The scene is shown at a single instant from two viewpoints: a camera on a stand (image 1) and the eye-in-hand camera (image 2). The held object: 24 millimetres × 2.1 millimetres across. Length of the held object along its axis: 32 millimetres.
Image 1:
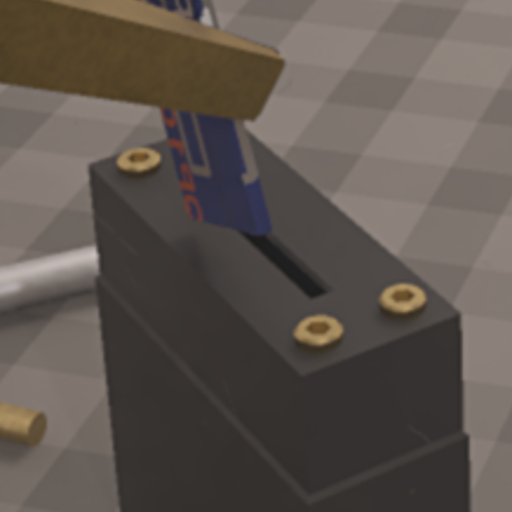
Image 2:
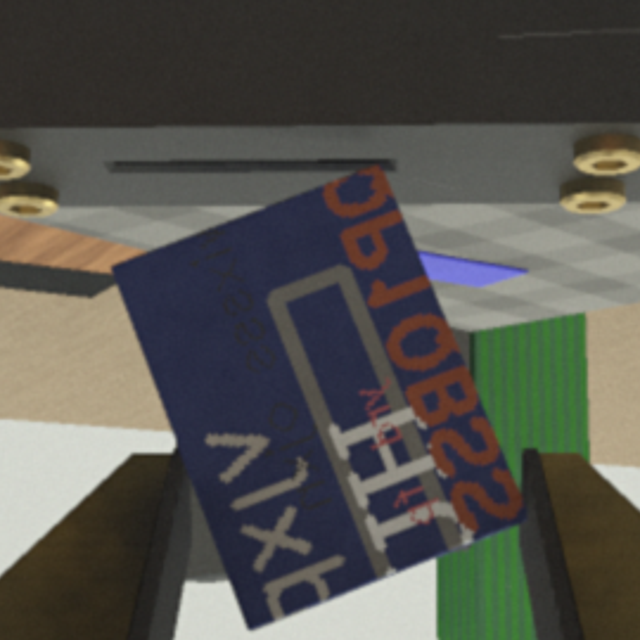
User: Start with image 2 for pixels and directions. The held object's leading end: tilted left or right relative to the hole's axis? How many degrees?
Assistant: 22 degrees left
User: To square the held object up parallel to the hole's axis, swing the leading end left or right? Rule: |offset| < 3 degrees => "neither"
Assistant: Right
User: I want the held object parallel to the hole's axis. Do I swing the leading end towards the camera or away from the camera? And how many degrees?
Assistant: 3 degrees towards
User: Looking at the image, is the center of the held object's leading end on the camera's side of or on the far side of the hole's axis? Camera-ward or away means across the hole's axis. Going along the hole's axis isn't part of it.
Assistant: Camera's side
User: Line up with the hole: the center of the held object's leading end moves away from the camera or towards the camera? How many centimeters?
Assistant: 0.62 cm away
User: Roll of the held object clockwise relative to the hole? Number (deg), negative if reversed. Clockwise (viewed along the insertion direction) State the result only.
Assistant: 1
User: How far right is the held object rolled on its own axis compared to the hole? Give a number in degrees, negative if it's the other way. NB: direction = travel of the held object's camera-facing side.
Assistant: 1
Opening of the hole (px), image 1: [275, 251]
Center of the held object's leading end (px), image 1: [229, 224]
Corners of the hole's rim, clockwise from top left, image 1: [225, 215], [241, 209], [328, 290], [311, 296]
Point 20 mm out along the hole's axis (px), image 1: [266, 122]
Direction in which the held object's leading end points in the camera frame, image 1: [0.23, 0.96, 0.14]
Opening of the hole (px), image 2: [250, 166]
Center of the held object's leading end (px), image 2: [246, 217]
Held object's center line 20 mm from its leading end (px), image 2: [334, 436]
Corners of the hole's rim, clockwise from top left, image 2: [110, 163], [389, 160], [389, 169], [114, 171]
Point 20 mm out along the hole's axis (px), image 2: [248, 391]
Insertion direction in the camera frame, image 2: [0.00, -0.98, 0.20]
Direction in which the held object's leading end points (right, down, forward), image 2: [-0.37, -0.90, 0.22]
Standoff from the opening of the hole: 0.64 cm
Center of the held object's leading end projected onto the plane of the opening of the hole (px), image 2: [247, 144]
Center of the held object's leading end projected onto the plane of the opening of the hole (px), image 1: [232, 265]
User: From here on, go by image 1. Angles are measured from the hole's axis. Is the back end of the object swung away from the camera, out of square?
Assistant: Yes
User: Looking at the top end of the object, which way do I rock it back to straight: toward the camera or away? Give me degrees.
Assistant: Toward the camera, 19°
